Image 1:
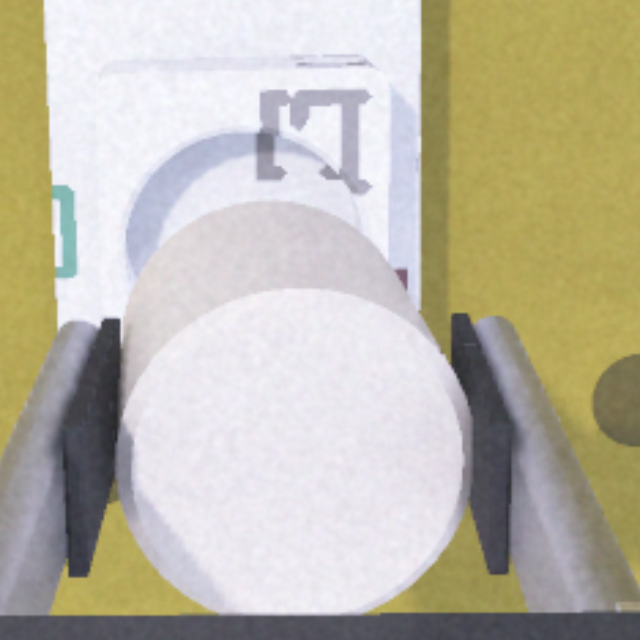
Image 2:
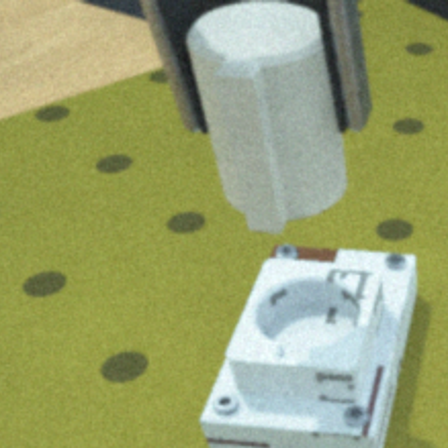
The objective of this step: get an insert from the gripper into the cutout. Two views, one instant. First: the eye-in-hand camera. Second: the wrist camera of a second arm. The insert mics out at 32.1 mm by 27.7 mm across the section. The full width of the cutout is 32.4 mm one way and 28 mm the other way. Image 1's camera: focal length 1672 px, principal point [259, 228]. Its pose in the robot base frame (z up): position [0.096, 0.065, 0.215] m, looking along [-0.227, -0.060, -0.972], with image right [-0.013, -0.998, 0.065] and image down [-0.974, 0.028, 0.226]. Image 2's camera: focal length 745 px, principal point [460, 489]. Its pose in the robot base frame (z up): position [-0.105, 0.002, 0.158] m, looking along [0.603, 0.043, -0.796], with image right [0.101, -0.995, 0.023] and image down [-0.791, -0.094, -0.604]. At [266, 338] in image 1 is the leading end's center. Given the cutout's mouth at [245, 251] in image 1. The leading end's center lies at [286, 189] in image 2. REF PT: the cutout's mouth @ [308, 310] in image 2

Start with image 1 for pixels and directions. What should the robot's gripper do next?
It's lined up and straight, so guide it straight in.
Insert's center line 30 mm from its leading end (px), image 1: [293, 449]
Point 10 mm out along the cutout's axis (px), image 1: [250, 272]
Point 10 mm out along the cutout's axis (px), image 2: [302, 279]
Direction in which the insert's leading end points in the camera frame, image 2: [-0.03, 0.60, 0.80]
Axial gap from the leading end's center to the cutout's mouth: 35 mm
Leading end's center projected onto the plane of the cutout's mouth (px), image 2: [308, 310]
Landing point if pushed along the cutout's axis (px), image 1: [245, 251]
